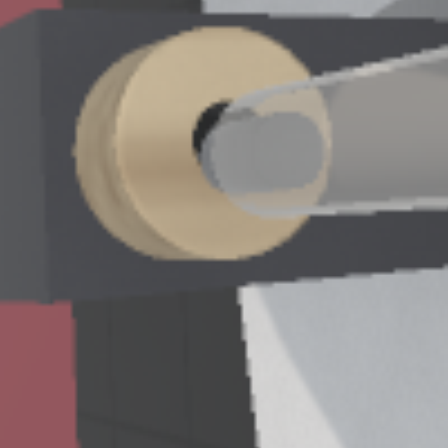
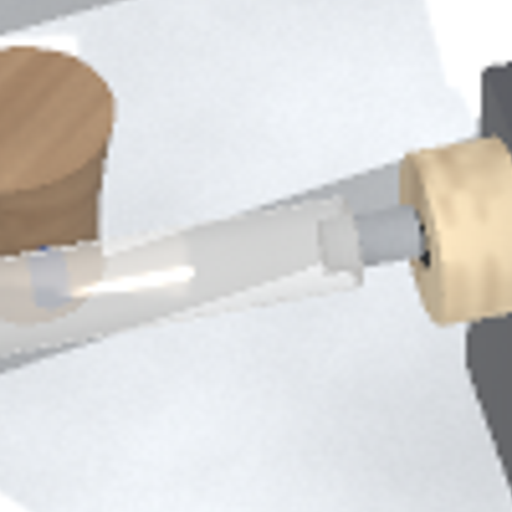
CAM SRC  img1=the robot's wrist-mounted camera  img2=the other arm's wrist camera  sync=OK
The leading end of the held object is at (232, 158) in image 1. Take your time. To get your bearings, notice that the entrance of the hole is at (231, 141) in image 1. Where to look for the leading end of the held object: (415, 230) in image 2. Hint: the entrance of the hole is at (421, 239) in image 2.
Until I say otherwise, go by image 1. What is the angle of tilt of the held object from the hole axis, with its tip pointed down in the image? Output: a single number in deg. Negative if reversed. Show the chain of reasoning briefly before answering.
Tip at (232, 158)
20 mm back along its center line: (364, 139)
If it were straight, that would be at (364, 136)
The difference has a component of 3.4 px down in the image
At about 15.74 px/mm, that's 3.4 / 15.74 = 0.2 mm
Its rear end leans asin(0.2 / 20) = 1° that way, so its tip points up in the image
So: -1
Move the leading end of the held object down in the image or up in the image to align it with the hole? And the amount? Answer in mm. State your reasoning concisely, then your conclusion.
Tip at (232, 158), hole at (231, 141)
Gap along the axis ≈ 0.2 mm
Pushed straight in, it lands at (231, 158)
Its miss has a component of 17.3 px down in the image
Scale that way ≈ 13.33 px/mm
Offset = 17.3 / 13.33 = 1.3 mm
So: Up, 1.3 mm
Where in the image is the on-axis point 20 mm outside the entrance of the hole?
(361, 116)
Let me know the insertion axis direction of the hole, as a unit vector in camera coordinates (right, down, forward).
[-0.57, 0.11, 0.81]
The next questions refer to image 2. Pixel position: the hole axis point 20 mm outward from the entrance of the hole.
(223, 277)
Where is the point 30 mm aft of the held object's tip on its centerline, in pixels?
(116, 285)
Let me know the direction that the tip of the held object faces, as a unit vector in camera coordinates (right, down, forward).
[0.96, -0.16, 0.22]
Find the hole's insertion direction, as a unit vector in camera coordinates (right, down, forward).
[0.96, -0.16, 0.23]
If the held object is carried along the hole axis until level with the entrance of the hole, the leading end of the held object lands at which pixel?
(417, 230)
